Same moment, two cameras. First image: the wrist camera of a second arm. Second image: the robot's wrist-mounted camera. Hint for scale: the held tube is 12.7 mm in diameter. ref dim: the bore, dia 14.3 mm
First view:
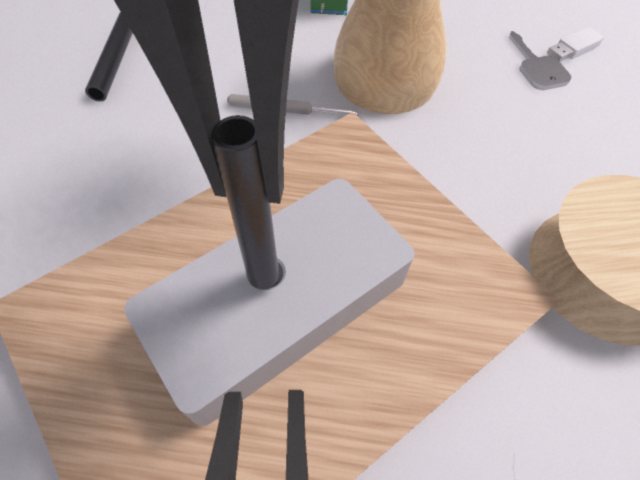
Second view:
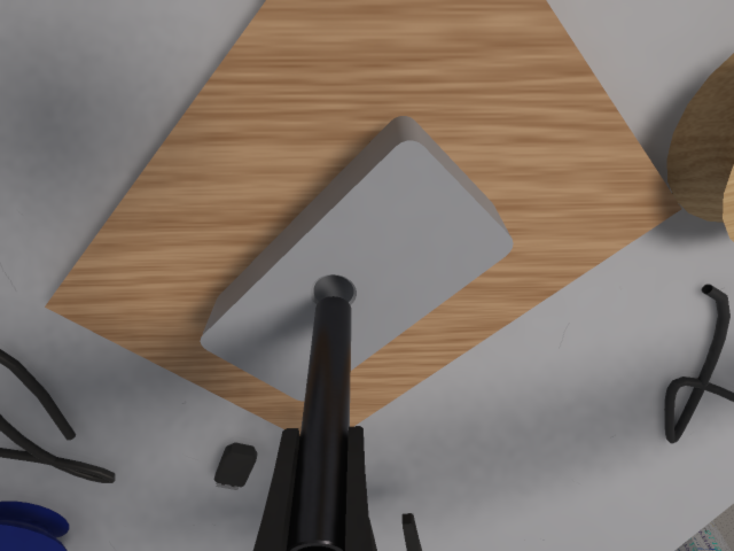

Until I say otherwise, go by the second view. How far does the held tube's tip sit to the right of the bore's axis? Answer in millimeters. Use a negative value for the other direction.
0.4
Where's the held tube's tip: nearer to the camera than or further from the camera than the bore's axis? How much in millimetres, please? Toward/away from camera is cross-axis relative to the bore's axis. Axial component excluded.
3.8 mm further
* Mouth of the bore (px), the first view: [266, 272]
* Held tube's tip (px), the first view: [263, 274]
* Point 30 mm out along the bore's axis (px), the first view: [259, 233]
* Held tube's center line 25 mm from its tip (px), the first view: [256, 242]
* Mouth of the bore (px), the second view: [333, 293]
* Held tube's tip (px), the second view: [333, 310]
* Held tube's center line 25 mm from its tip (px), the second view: [329, 363]
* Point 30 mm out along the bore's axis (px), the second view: [329, 354]
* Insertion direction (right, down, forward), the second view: [-0.03, -0.59, 0.80]
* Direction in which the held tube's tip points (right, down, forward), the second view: [-0.03, -0.59, 0.80]
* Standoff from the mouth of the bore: 5.0 mm
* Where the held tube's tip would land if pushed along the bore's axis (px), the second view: [334, 301]
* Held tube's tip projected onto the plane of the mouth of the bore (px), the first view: [264, 280]
